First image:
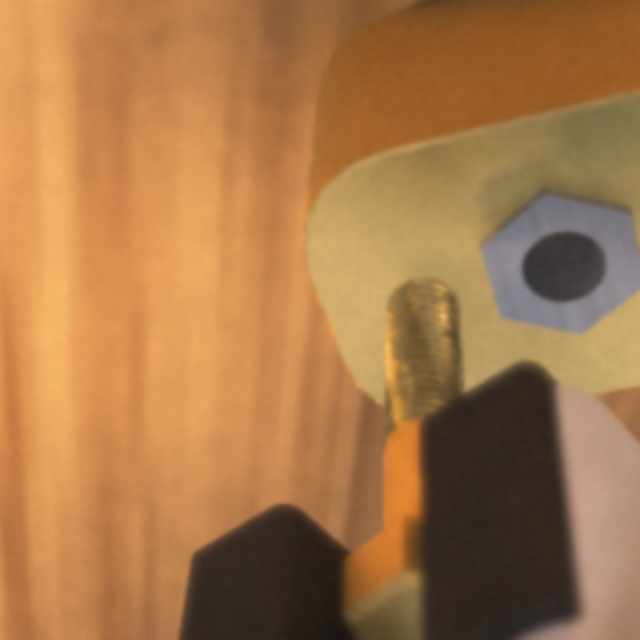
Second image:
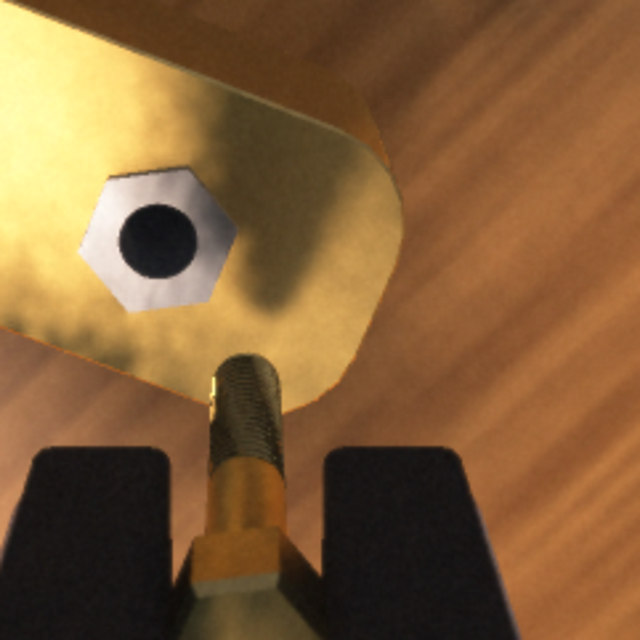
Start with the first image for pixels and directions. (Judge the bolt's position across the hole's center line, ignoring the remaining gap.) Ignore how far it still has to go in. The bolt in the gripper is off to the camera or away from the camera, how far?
To the camera, 3.7 mm.
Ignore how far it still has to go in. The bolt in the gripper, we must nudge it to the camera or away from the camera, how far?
Away from the camera, 3.7 mm.
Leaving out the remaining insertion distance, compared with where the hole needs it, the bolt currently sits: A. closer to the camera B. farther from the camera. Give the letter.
A
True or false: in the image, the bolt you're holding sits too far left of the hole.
True
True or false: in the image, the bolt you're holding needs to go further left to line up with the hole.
False
